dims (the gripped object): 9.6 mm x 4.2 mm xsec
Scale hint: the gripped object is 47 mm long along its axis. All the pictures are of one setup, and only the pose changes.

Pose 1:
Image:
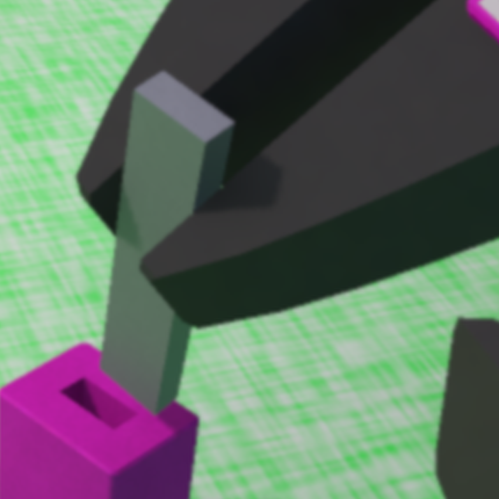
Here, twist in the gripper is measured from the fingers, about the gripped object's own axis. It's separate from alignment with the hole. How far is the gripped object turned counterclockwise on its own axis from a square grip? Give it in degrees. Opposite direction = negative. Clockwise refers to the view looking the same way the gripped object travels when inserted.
13
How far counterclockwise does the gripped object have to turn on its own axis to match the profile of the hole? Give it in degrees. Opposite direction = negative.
-1
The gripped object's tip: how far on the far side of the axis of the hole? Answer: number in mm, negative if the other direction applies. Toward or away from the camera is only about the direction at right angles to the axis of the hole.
-2.9
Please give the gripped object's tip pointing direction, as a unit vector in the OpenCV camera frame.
[-0.08, 0.59, 0.80]
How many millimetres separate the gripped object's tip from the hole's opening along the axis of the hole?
6.2 mm

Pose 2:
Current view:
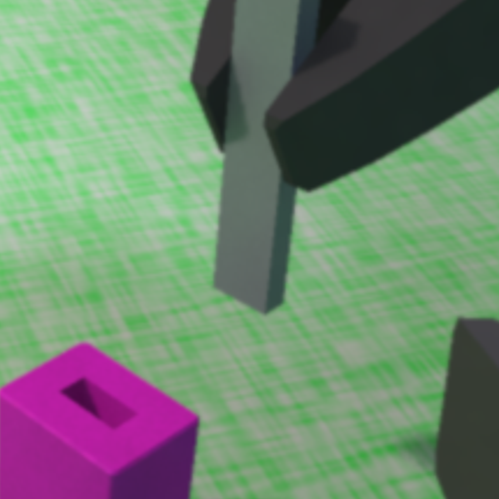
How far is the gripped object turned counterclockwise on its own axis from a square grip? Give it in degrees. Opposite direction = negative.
0
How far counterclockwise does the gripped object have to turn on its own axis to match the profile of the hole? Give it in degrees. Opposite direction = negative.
0
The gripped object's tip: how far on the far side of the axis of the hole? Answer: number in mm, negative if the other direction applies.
26.1
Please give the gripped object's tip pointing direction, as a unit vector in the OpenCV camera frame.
[-0.03, 0.80, 0.60]
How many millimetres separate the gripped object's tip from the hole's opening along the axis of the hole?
0.7 mm

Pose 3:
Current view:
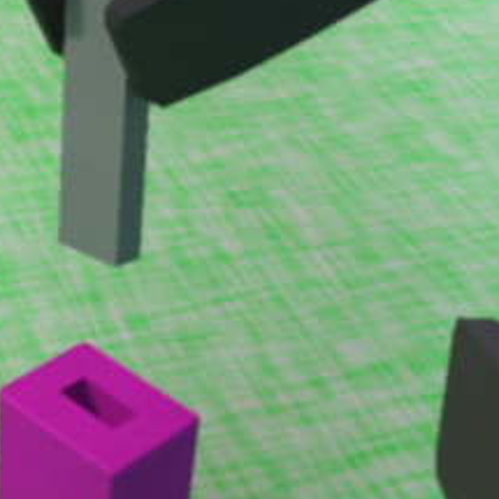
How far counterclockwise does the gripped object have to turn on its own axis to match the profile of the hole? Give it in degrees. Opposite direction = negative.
0
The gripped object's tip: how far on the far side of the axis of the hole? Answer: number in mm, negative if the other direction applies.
1.2
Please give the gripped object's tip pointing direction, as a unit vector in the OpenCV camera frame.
[-0.05, 0.88, 0.47]
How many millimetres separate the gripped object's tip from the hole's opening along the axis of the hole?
22.7 mm

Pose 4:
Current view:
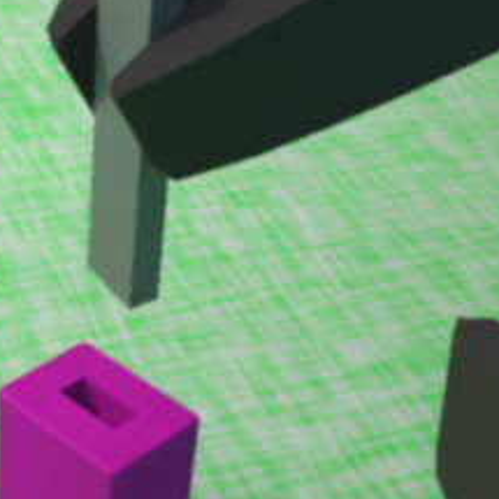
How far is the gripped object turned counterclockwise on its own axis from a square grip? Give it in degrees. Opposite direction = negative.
0
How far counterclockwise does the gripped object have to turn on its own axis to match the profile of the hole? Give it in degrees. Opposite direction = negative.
13
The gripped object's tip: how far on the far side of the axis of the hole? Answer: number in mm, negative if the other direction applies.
2.3
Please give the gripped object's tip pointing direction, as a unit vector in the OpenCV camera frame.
[-0.05, 0.74, 0.67]
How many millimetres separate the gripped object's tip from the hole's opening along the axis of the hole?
17.5 mm

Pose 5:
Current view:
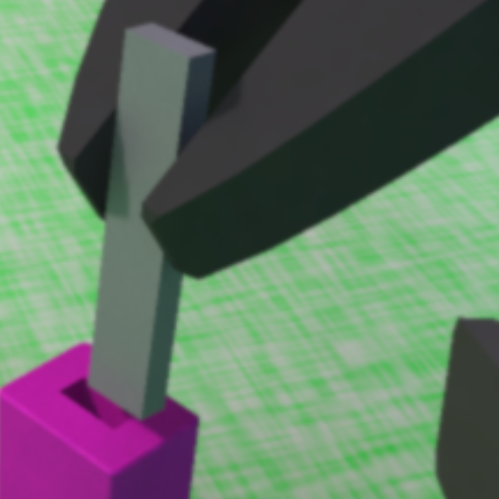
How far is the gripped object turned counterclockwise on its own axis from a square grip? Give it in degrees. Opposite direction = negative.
0
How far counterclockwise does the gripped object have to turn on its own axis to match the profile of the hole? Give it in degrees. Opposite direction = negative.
2
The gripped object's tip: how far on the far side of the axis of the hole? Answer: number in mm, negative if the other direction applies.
-2.1
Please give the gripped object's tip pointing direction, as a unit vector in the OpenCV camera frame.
[-0.10, 0.84, 0.54]
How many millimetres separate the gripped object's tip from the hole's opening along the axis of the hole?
3.1 mm

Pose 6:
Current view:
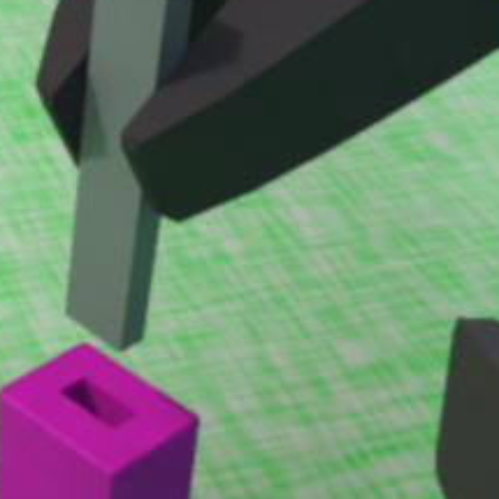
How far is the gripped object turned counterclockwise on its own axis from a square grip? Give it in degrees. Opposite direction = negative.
0
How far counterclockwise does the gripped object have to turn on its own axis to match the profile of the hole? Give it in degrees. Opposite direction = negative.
0
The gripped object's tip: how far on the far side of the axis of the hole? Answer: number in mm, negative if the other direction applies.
0.1
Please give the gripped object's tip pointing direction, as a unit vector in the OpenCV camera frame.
[-0.10, 0.76, 0.65]
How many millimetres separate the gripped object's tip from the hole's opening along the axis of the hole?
12.2 mm

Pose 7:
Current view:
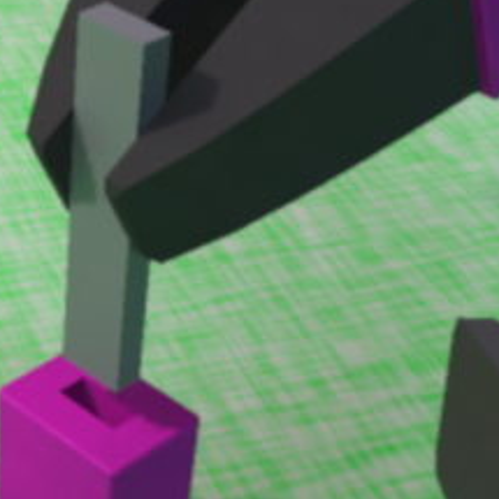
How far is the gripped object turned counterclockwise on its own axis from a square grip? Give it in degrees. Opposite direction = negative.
0
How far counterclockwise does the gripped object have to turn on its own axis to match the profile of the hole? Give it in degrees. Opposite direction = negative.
0
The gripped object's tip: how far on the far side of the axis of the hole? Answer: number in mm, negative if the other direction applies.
0.0
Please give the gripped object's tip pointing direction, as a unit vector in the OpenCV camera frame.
[-0.06, 0.78, 0.62]
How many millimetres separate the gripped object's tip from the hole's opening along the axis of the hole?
5.8 mm

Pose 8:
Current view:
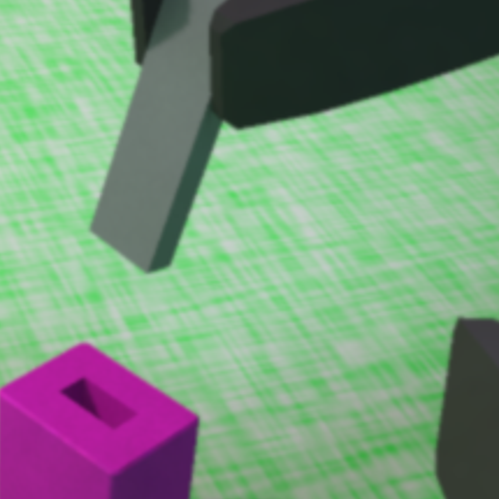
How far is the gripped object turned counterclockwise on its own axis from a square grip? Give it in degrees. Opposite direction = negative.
0
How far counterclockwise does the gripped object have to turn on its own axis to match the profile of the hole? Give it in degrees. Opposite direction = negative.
0
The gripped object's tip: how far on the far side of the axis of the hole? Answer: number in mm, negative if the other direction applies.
-2.9
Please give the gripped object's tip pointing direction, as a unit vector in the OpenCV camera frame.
[-0.28, 0.79, 0.54]
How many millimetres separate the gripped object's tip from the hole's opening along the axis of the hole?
26.1 mm
